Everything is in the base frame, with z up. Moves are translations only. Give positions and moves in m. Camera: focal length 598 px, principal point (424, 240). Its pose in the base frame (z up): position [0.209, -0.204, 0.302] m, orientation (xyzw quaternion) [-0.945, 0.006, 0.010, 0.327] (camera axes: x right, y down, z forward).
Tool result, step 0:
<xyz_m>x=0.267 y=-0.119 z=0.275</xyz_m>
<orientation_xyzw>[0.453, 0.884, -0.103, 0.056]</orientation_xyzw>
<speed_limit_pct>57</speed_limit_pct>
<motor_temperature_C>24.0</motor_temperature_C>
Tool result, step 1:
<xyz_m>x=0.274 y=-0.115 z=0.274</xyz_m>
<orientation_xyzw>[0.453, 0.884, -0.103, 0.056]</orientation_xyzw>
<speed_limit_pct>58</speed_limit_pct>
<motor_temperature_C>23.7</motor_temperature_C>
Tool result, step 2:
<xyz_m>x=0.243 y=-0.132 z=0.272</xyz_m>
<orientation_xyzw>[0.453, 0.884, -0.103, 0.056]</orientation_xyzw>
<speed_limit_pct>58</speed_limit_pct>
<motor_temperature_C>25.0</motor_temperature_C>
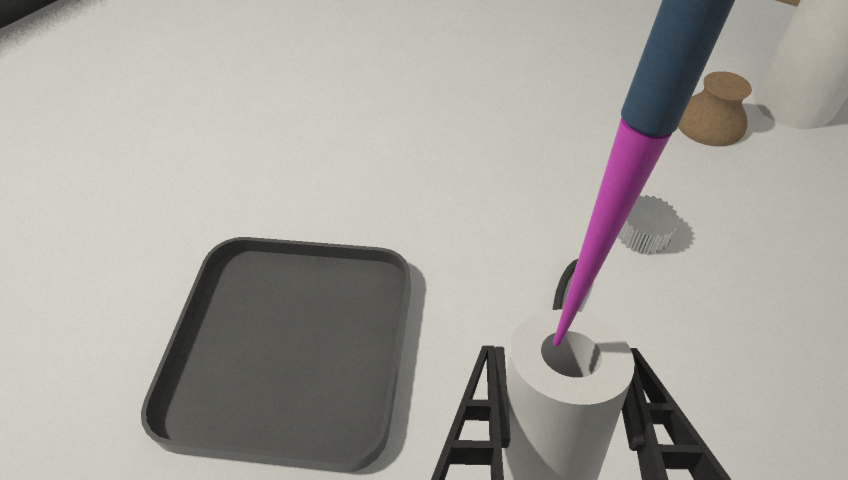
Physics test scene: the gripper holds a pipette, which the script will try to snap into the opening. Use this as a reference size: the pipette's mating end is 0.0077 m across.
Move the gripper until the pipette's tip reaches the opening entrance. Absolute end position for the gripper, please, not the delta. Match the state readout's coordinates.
x=0.246 y=-0.134 z=0.271
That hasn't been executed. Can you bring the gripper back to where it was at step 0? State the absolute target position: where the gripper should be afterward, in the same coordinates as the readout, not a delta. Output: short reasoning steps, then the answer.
Now at x=0.243 y=-0.132 z=0.272
Move by x=0.024 y=0.013 z=0.003
x: 0.243 + 0.024 = 0.267
y: -0.132 + 0.013 = -0.119
z: 0.272 + 0.003 = 0.275
=> x=0.267 y=-0.119 z=0.275
